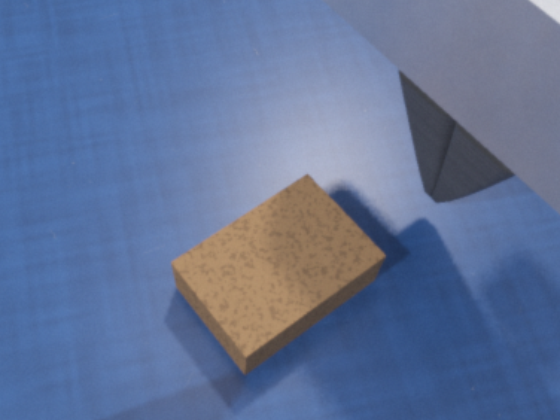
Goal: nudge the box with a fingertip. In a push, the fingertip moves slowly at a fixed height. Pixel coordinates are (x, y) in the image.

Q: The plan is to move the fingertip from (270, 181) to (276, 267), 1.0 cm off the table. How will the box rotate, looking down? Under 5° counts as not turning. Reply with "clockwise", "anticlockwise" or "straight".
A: clockwise
